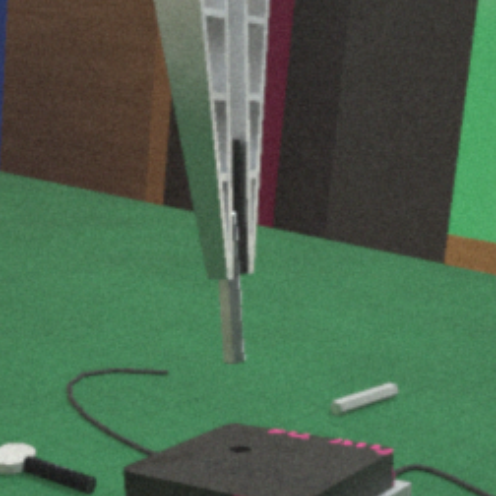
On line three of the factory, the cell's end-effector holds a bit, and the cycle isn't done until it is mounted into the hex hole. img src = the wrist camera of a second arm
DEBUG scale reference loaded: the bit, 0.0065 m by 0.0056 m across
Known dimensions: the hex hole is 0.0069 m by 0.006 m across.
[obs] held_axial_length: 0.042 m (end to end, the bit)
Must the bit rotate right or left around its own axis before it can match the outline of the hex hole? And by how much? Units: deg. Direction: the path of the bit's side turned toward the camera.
Unclear from this view: somewhere between 17.0 degrees left and 23.0 degrees right. A closer look or another angle would help.

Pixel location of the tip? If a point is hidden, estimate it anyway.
[234, 362]

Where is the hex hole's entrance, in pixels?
[240, 449]

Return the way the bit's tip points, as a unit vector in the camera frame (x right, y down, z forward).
[0.07, 1.00, 0.05]

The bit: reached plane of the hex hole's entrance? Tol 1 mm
No

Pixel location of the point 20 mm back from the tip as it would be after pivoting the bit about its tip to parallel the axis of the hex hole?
[229, 290]

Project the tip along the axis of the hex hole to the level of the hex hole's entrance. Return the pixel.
[239, 449]

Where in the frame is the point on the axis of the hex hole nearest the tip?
[234, 362]
